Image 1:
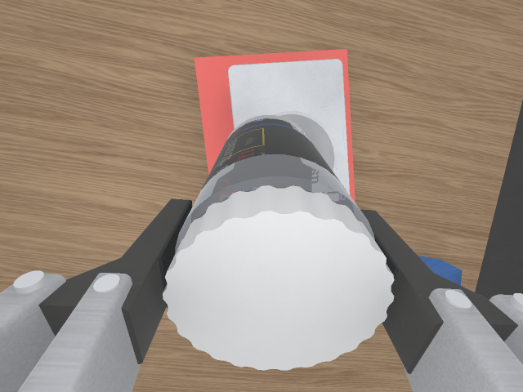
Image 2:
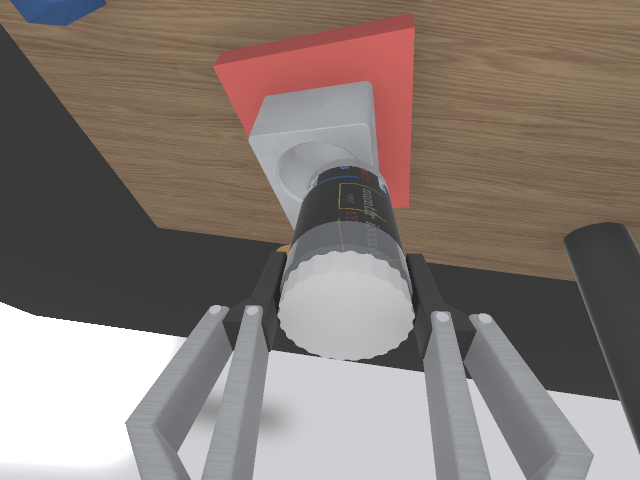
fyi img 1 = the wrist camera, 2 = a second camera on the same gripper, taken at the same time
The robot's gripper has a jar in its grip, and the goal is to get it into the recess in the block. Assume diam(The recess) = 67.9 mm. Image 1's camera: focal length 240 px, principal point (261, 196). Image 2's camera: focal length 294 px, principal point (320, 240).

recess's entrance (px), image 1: (292, 159)
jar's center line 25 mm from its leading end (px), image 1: (268, 175)
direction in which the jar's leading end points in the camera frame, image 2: [0.08, -0.58, 0.81]
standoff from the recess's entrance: 20 mm
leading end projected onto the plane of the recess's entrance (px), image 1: (264, 162)
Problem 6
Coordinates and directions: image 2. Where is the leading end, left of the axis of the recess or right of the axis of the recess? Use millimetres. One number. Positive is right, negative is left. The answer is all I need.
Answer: +21
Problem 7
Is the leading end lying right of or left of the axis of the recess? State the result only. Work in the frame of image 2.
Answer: right
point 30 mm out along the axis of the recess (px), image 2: (315, 209)
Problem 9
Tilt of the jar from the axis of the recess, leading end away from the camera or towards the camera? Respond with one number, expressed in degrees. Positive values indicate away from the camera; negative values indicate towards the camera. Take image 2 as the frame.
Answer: +21.8
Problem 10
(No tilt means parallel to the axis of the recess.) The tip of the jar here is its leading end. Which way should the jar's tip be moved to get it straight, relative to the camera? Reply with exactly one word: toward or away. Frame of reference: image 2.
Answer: toward
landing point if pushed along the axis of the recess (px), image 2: (348, 177)
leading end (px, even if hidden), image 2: (346, 197)
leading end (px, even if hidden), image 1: (267, 161)
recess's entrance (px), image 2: (321, 179)
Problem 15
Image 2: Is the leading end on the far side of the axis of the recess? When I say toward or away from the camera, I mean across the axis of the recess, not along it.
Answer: no
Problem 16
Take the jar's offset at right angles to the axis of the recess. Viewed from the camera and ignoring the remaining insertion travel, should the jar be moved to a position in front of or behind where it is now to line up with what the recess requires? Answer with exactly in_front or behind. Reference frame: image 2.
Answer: behind
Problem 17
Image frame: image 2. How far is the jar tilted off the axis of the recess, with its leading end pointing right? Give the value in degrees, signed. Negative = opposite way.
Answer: -1.3
